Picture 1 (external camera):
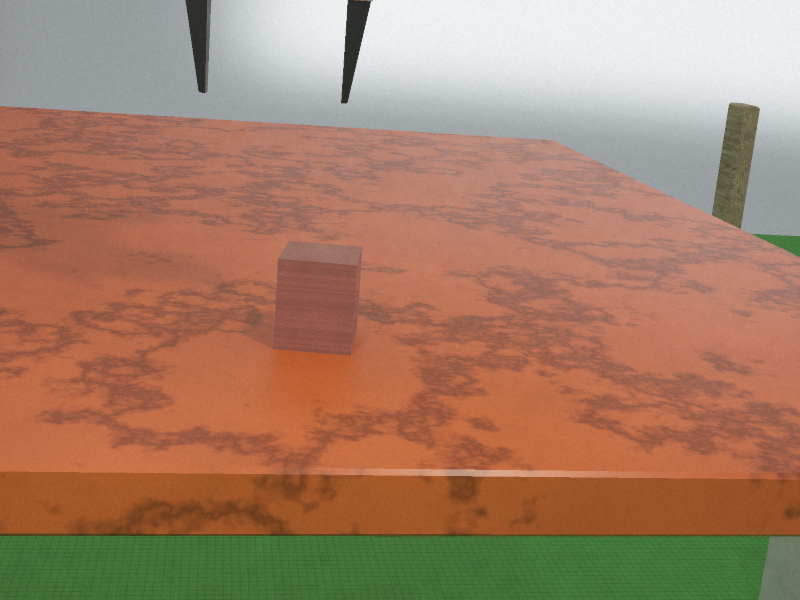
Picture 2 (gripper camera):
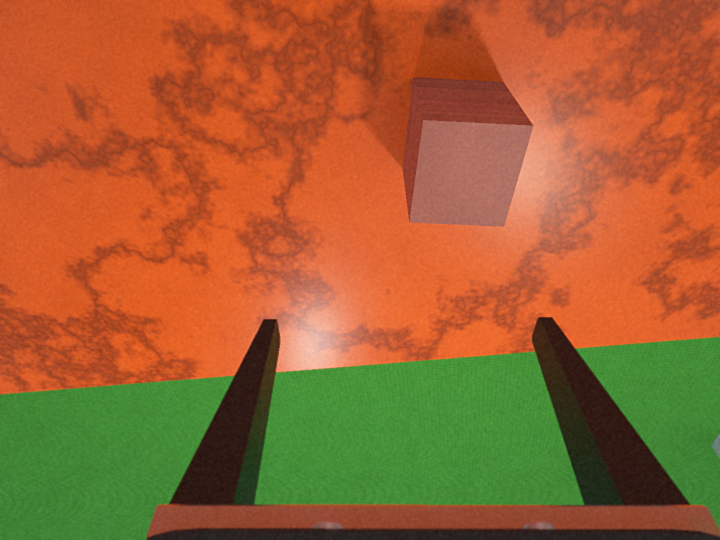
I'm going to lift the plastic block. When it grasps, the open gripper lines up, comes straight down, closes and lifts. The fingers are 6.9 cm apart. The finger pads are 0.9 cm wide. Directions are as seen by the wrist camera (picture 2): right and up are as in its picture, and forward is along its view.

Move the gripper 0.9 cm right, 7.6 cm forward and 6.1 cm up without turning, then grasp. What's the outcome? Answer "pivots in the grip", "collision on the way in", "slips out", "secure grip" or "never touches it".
collision on the way in

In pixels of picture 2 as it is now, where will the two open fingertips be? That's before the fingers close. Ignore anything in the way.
[330, 166] and [491, 164]

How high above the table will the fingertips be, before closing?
3.2 cm

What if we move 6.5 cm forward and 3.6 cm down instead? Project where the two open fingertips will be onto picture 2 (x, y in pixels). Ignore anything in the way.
[306, 397] and [475, 397]

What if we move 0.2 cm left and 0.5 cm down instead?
[272, 347] and [528, 346]
